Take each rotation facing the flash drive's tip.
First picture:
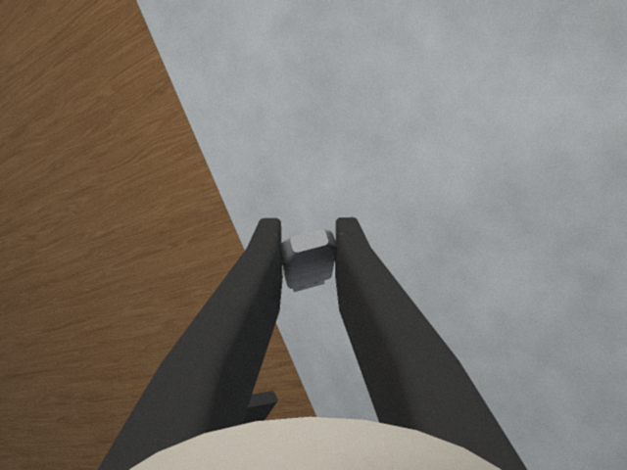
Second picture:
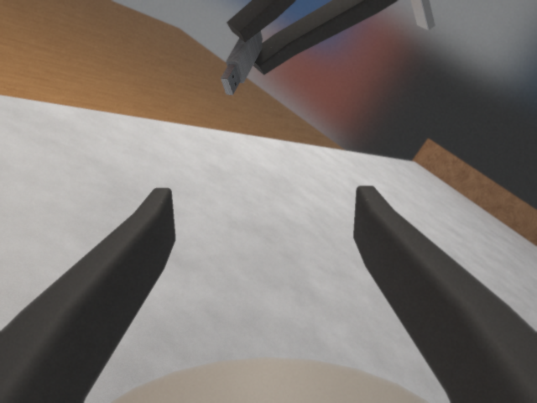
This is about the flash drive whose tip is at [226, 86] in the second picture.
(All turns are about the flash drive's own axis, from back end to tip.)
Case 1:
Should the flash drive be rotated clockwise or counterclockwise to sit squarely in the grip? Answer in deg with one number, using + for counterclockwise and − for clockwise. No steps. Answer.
+15
